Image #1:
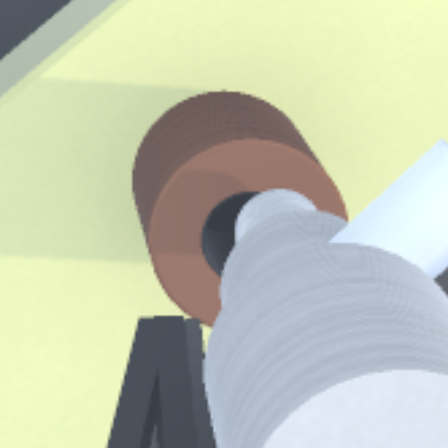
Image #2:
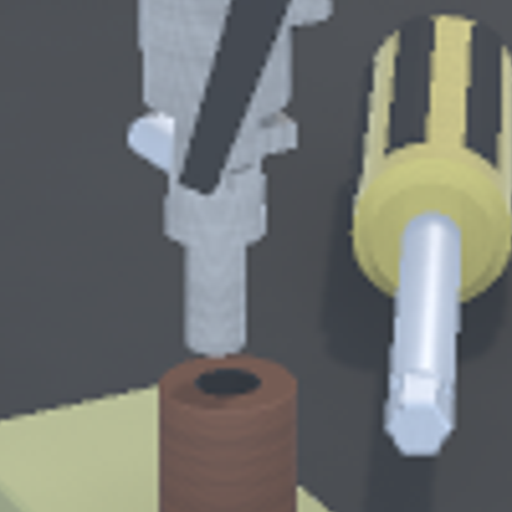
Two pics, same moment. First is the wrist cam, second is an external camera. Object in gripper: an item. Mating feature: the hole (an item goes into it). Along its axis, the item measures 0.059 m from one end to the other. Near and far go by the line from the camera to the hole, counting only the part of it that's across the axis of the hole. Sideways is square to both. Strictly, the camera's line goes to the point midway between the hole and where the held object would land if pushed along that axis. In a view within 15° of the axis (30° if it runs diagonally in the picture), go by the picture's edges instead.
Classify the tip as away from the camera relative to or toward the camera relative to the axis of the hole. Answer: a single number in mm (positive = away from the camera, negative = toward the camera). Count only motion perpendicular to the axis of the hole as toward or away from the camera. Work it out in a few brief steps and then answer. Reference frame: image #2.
Image #2: tip at (216, 343), hole at (227, 382)
Image #1: tip at (278, 231), hole at (249, 238)
Let g be the gap along the axis, d the offset away from image #2's camera, and s the offset to the right in image #2
s ≈ -1.5 mm
In image #2 it looks 5.1 mm out along the axis: 0.91 g + 0.41 d = 5.1
In image #1 it looks 2.5 mm across the axis (right is positive): 0.98 d - 0.2 s = 2.5
Solving: g = 4.6 mm, d = 2.2 mm
=> +2.2
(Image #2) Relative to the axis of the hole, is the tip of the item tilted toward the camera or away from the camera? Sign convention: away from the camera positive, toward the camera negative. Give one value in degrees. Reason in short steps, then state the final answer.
If it were straight, the item would be seen about 66° from end-on
It's seen about 65° from end-on
Its tail end leans 66 - 65 = 1° toward the camera, so its tip points away from the camera
=> +1
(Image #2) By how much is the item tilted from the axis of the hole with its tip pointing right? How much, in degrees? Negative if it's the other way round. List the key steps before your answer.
Tip at (216, 343)
30 mm back along its center line: (215, 128)
If it were straight, that would be at (214, 125)
The difference has a component of 1.2 px right
At about 7.95 px/mm, that's 1.2 / 7.95 = 0.2 mm
Its tail end leans asin(0.2 / 30) = 0° that way
=> 0
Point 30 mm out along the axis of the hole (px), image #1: (301, 350)
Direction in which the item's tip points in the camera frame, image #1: [-0.01, -0.18, 0.98]
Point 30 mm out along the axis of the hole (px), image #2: (226, 165)
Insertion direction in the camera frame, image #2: [-0.03, 0.94, 0.34]
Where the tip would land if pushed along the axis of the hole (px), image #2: (216, 375)
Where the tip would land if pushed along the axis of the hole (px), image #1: (271, 217)
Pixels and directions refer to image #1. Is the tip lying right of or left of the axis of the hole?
Right
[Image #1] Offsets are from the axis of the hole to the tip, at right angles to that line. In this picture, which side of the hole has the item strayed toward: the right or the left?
It has strayed toward the right.
